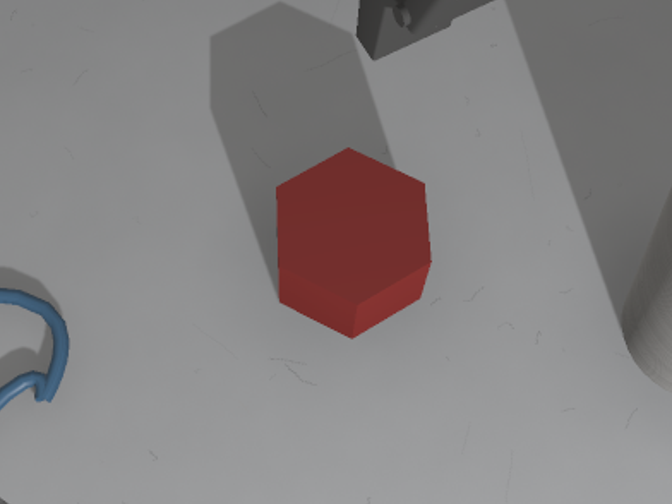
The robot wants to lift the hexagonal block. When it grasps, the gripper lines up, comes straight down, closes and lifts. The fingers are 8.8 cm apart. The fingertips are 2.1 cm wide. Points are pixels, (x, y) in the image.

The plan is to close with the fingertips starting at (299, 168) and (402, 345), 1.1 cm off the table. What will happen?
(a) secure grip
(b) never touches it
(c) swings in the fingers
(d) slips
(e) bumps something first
a
